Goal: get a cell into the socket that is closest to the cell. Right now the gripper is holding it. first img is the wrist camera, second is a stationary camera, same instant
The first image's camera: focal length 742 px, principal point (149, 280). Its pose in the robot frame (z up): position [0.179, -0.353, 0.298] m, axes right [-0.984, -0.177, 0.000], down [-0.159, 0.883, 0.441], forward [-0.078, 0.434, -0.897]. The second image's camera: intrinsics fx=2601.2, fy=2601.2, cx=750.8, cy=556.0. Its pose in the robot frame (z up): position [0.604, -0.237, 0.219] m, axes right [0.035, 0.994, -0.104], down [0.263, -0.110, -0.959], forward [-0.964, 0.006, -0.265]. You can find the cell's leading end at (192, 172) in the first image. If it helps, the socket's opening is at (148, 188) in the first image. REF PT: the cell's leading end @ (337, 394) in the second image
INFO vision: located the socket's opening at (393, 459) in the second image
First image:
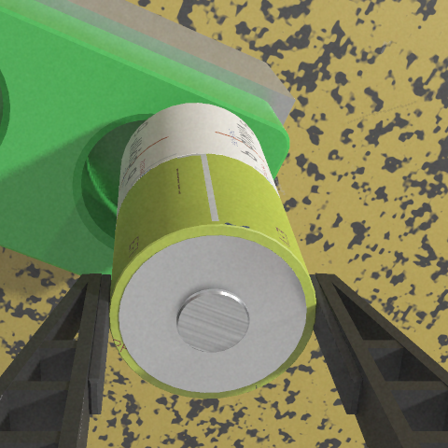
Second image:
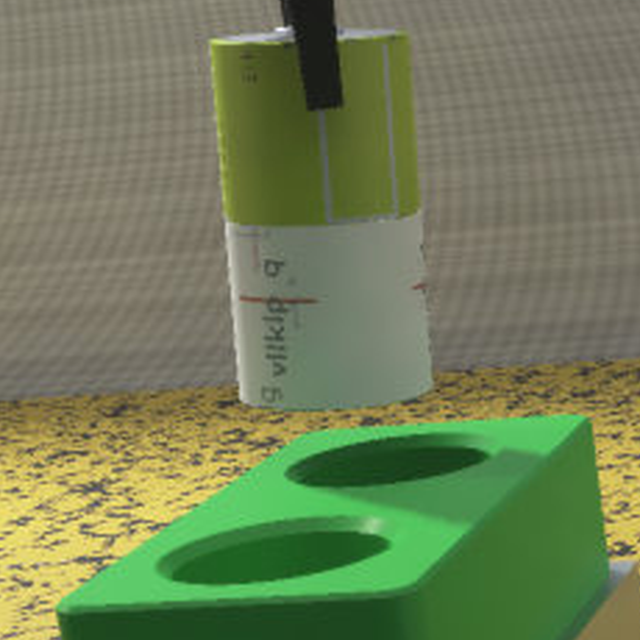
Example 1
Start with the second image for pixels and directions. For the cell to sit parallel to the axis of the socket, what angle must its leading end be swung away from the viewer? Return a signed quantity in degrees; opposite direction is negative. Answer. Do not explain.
0

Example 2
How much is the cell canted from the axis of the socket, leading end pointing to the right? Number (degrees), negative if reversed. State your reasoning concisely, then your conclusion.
Leading end at (337, 394)
30 mm back along its center line: (323, 220)
If it were straight, that would be at (311, 221)
The difference has a component of 12.7 px to the right
At about 5.94 px/mm, that's 12.7 / 5.94 = 2.1 mm
Its rear end leans asin(2.1 / 30) = 4° that way, so its leading end points to the left
Answer: -4

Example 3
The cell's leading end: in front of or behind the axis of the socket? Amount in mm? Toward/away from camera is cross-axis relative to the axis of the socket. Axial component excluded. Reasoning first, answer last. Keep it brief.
The second image: leading end at (337, 394), socket at (393, 459)
The first image: leading end at (192, 172), socket at (148, 188)
Let g be the gap along the axis, d the offset away from the second image's camera, and s the offset to the right in the second image
s ≈ -8.0 mm
In the second image it looks 12.5 mm out along the axis: 0.98 g + 0.21 d = 12.5
In the first image it looks 10.2 mm across the axis (right is positive): 1.0 d - 0.04 s = 10.2
Solving: g = 10.6 mm, d = 9.9 mm
Answer: Behind, 9.9 mm
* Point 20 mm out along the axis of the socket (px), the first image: (147, 218)
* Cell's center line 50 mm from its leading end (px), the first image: (207, 283)
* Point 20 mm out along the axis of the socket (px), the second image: (377, 344)
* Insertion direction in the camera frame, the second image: [0.10, 0.96, 0.26]
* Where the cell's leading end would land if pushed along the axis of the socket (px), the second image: (346, 453)
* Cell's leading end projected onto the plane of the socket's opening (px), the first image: (190, 159)
